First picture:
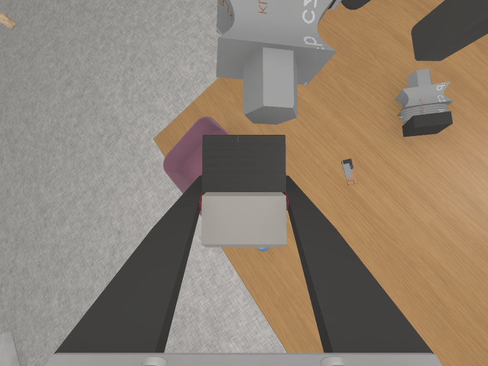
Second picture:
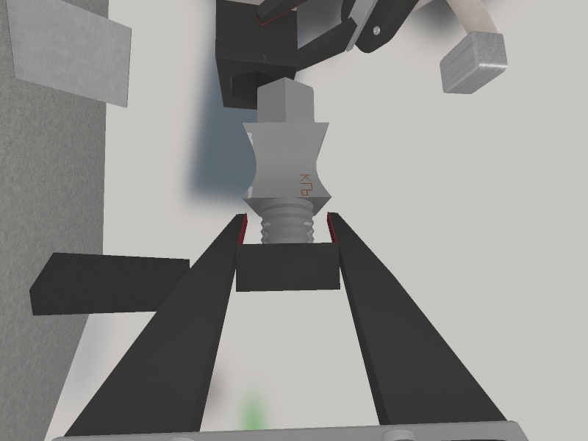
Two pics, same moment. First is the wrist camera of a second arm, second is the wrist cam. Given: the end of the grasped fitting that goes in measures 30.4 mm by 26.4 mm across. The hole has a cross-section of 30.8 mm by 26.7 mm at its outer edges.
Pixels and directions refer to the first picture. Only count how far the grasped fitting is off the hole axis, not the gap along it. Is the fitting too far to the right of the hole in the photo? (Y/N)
Y

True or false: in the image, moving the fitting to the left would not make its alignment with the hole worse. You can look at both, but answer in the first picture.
True

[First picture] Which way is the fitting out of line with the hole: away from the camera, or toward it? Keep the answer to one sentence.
It is out of line toward the camera.
